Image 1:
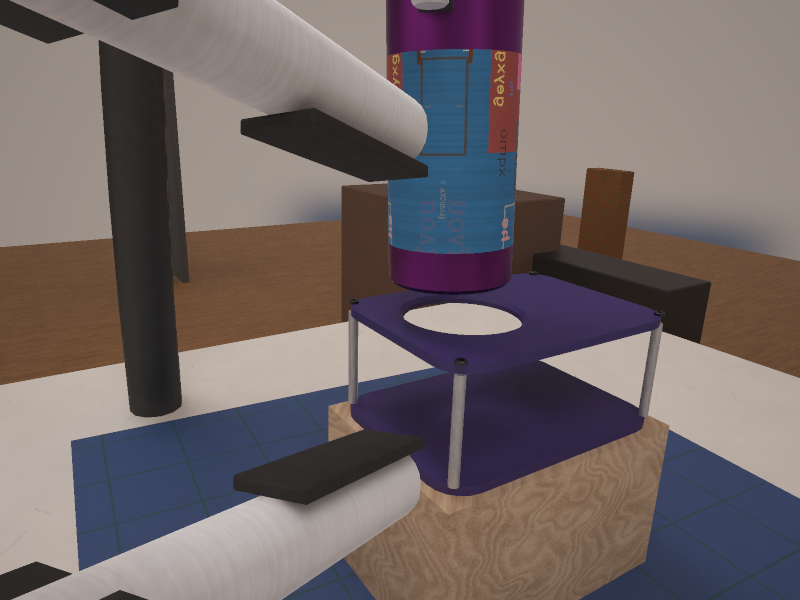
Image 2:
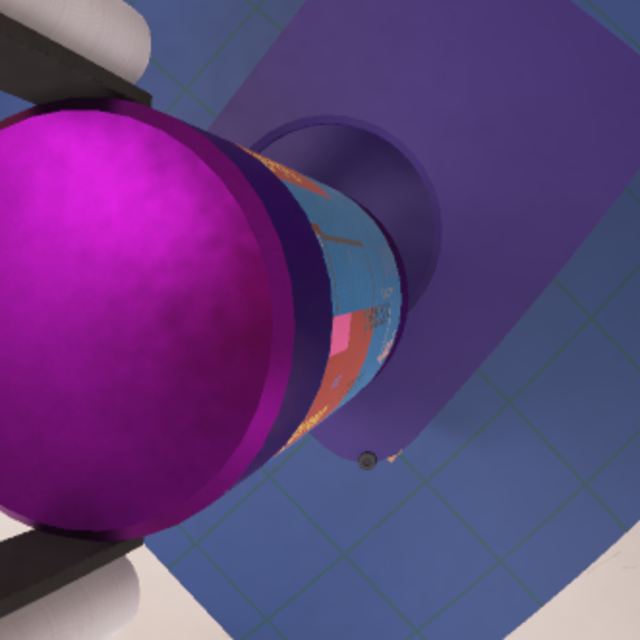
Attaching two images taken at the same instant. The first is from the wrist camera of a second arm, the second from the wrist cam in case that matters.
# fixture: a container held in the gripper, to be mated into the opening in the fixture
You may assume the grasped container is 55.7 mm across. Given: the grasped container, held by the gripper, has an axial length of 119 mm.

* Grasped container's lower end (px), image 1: (449, 279)
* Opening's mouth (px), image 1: (462, 312)
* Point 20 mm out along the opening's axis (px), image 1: (465, 273)
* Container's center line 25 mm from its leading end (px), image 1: (450, 225)
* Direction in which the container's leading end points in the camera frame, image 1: [0.01, 0.96, 0.28]
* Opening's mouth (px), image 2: (326, 229)
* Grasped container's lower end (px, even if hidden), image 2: (298, 296)
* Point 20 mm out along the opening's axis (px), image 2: (313, 226)
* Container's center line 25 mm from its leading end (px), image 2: (271, 299)
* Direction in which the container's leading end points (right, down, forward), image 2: [0.44, -0.04, 0.90]
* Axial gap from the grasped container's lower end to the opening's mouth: 20.9 mm
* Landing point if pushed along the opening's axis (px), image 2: (313, 293)
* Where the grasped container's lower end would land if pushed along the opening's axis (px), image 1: (447, 322)
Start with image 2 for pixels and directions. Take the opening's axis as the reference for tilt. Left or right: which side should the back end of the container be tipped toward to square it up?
Right
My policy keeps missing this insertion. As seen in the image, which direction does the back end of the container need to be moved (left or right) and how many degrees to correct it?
Right, 2 degrees
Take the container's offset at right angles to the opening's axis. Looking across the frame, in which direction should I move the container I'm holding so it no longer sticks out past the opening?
To the right.
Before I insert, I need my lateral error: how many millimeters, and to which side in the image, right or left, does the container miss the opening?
3.6 mm, left
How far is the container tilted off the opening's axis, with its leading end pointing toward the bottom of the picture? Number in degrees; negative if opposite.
0
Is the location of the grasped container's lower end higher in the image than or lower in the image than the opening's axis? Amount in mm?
Lower, 17.5 mm
